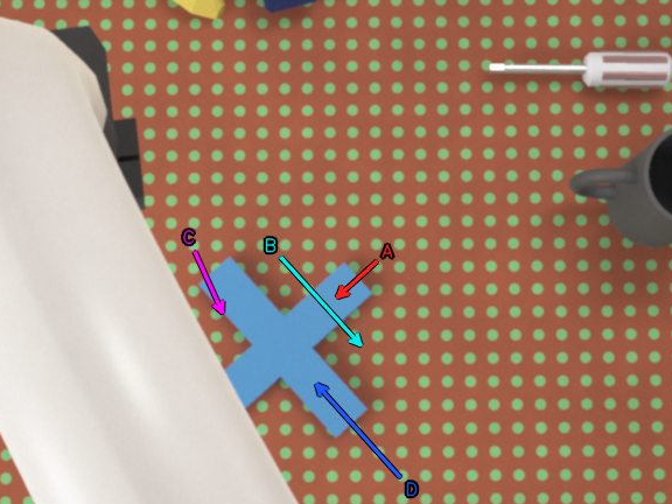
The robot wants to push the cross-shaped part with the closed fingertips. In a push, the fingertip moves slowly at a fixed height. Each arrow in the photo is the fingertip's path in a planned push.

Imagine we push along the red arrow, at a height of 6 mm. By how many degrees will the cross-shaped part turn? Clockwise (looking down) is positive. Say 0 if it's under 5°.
0
